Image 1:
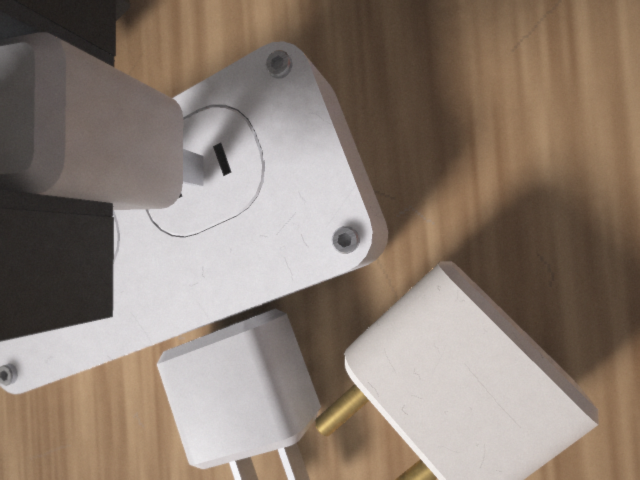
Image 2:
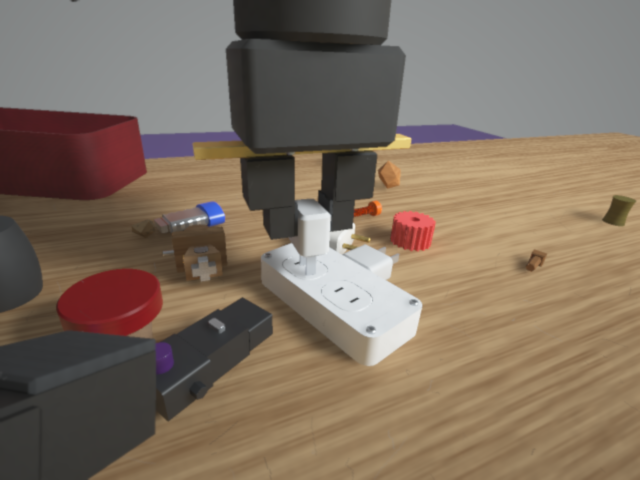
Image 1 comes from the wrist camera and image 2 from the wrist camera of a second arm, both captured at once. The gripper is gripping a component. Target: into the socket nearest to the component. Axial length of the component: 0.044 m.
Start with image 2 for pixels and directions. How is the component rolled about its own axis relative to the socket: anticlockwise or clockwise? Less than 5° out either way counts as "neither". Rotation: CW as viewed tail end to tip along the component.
clockwise
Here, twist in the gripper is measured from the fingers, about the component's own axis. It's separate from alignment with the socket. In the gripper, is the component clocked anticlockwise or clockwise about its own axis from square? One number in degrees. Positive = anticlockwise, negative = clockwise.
0
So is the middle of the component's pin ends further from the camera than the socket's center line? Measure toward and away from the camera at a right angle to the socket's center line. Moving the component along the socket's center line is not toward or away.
no
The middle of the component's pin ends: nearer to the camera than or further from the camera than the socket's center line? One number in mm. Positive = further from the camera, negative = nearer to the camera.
-4.7
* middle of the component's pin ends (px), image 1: [175, 173]
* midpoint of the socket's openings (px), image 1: [197, 171]
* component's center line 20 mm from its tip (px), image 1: [104, 154]
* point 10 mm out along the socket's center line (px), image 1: [167, 164]
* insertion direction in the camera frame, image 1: [0.32, 0.00, 0.95]
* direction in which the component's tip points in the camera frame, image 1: [0.30, 0.02, 0.95]
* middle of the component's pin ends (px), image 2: [307, 269]
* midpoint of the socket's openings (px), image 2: [304, 266]
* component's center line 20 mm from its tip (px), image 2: [308, 242]
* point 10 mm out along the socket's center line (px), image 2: [305, 253]
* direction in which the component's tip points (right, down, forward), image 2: [-0.03, 0.89, 0.46]
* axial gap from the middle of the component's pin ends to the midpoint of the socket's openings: 0.7 mm
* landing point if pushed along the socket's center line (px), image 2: [307, 270]
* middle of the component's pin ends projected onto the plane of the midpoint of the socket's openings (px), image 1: [177, 173]
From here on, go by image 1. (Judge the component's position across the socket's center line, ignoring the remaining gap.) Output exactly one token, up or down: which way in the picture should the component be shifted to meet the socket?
up
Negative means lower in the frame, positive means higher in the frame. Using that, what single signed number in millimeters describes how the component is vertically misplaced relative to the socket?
-1.4 mm
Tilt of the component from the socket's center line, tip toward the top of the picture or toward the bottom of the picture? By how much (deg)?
1° down
